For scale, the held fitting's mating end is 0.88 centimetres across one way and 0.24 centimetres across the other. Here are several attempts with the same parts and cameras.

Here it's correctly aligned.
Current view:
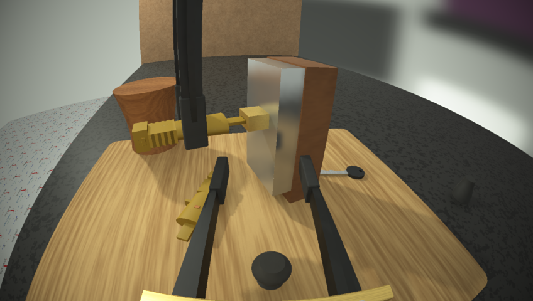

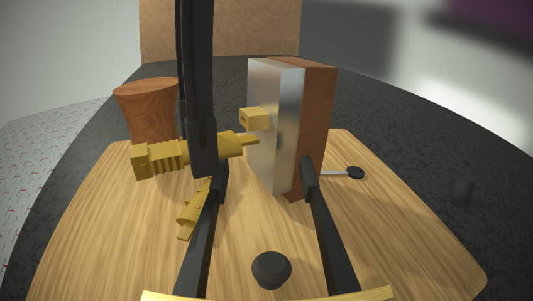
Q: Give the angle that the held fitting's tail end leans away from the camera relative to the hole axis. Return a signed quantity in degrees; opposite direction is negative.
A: -2
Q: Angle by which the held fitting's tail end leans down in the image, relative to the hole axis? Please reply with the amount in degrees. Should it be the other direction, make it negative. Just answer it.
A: 0
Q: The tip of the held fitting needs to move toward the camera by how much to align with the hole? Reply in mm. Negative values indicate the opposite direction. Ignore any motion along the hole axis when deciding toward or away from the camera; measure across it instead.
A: -18.2
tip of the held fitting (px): (256, 138)

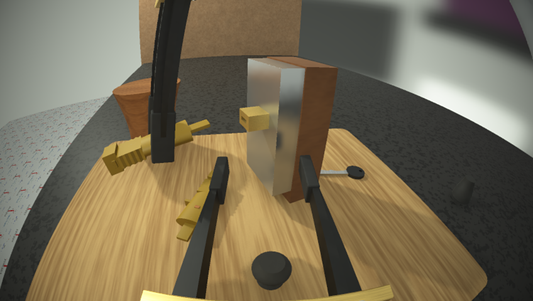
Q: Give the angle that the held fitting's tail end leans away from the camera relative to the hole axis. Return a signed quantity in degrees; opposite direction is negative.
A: 1
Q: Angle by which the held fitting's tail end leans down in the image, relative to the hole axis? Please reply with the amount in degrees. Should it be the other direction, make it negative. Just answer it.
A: 10
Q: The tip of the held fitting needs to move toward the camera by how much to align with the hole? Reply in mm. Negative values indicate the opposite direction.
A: 3.2
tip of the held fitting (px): (208, 122)

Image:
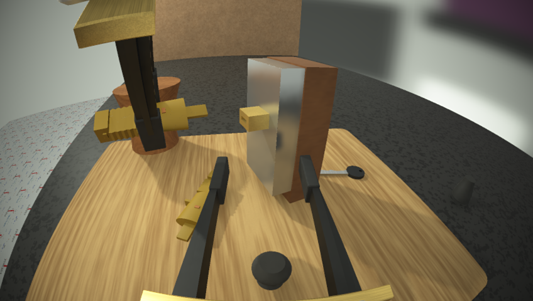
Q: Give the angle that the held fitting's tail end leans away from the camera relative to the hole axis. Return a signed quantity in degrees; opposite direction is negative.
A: 0
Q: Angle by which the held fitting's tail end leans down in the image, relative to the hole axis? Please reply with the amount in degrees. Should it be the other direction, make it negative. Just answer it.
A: -1
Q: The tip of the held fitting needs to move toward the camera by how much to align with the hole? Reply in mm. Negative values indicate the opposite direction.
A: 1.4
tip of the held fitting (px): (206, 110)

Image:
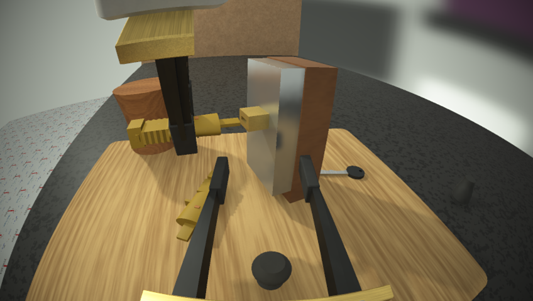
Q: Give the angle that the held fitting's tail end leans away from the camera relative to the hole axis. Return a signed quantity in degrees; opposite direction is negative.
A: 8
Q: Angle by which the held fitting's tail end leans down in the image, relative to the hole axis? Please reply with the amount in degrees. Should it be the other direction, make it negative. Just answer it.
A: -3
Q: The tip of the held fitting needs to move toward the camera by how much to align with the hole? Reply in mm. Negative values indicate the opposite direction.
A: -2.0
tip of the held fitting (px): (239, 121)

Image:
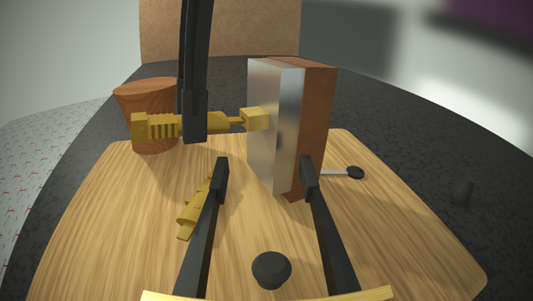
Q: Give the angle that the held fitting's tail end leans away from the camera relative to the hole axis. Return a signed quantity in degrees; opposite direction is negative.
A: -8
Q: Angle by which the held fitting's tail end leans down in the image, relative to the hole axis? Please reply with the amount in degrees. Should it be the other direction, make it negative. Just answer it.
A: -5
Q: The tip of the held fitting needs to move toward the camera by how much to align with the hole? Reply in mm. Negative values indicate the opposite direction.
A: 2.2
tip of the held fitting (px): (241, 120)

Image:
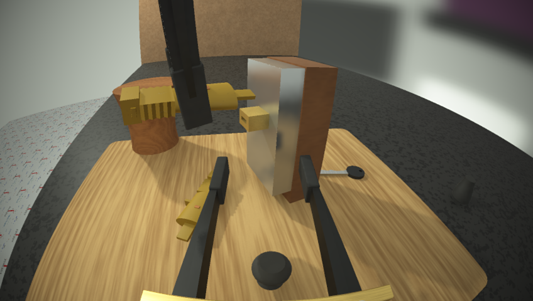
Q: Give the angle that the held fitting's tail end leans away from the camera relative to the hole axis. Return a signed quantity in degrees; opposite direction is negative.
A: -3
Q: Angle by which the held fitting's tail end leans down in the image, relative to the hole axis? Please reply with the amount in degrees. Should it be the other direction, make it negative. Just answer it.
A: -2
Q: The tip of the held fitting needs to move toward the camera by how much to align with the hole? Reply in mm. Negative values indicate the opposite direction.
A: -21.6
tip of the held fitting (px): (252, 94)

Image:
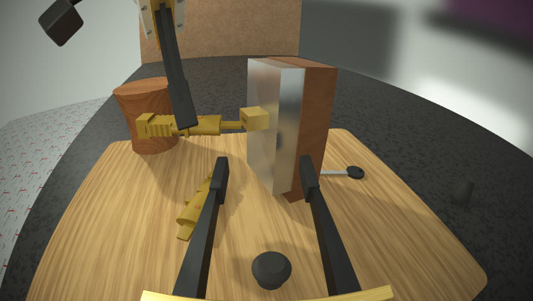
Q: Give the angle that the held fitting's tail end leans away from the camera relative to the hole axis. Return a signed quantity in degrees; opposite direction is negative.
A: 19
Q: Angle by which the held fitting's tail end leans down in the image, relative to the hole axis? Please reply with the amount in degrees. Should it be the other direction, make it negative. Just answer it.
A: -9
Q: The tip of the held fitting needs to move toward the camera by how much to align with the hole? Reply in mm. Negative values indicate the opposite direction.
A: -1.3
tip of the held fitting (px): (241, 125)
